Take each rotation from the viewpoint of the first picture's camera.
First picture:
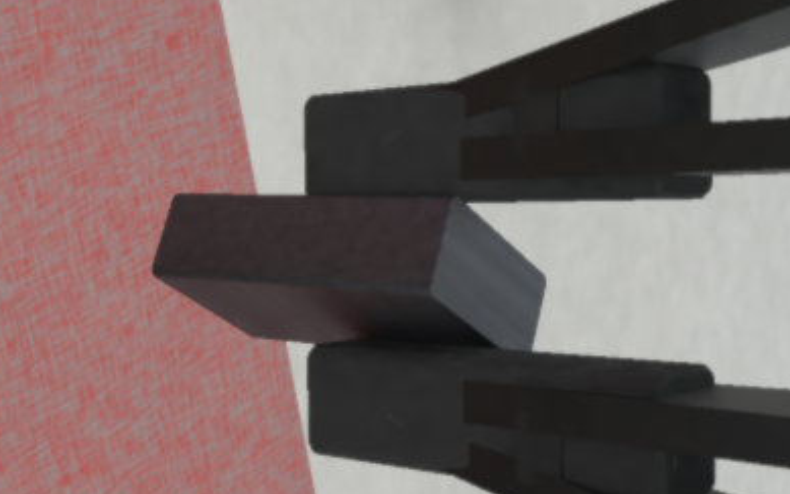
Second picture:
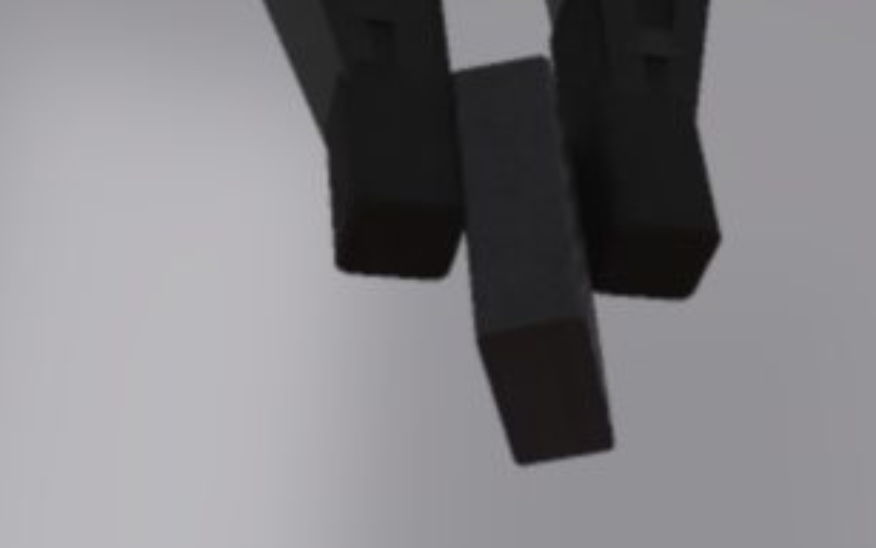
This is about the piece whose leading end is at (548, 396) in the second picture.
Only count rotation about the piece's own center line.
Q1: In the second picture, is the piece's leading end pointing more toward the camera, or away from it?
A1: toward
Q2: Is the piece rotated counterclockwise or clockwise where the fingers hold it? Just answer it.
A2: clockwise
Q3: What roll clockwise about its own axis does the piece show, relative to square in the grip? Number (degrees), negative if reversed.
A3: 24.3
